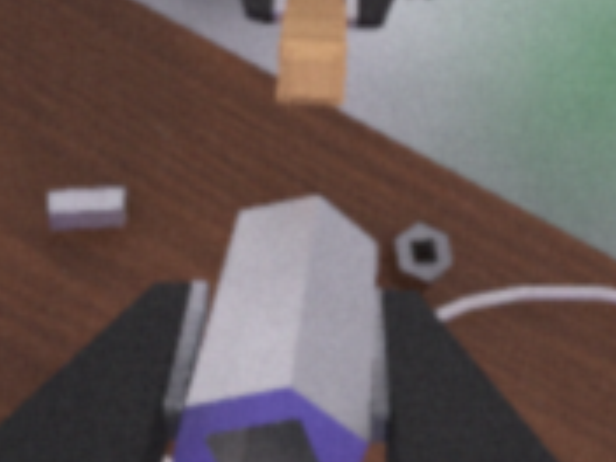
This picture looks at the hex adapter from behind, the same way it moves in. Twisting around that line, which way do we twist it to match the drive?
Clockwise.
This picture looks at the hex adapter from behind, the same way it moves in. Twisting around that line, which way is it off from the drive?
Counterclockwise.
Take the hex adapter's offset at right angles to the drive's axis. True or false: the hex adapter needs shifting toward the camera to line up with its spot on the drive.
True
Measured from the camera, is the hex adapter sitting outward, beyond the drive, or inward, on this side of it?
Outward
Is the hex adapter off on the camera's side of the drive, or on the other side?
the other side
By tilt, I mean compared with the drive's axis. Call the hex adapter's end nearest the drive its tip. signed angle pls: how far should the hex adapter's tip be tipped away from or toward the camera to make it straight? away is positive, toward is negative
+4.7°
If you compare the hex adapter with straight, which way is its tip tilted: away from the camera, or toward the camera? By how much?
Toward the camera, 4.7 degrees
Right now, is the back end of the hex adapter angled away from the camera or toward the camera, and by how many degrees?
Away from the camera, 4.7 degrees
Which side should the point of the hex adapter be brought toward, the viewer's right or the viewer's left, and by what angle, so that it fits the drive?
The viewer's left, 3.4°
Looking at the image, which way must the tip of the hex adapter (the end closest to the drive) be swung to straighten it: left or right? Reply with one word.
left
